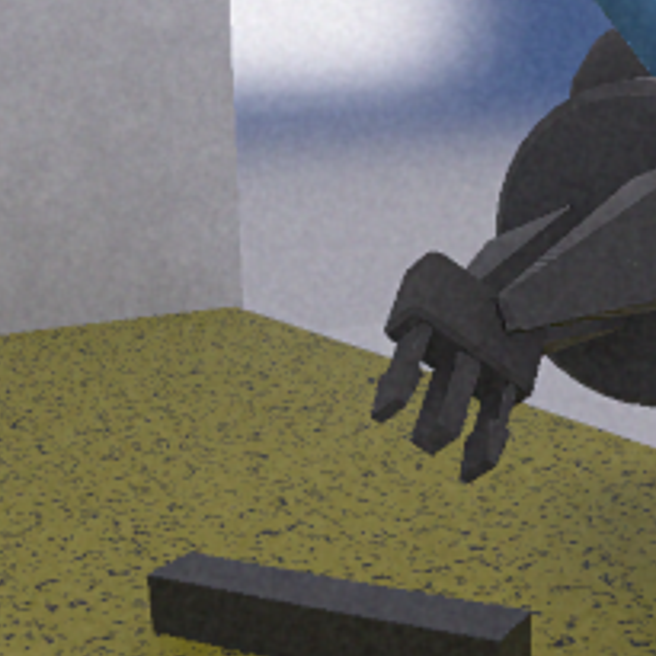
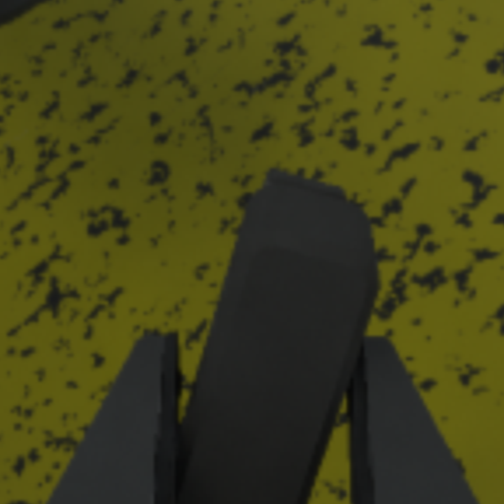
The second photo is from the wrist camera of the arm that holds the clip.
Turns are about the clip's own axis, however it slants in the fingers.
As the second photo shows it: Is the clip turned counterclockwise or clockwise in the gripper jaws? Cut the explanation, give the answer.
clockwise

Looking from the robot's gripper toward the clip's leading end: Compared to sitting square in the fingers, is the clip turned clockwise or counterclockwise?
clockwise

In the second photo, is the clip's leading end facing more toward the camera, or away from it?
away

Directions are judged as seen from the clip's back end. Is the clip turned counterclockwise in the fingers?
no
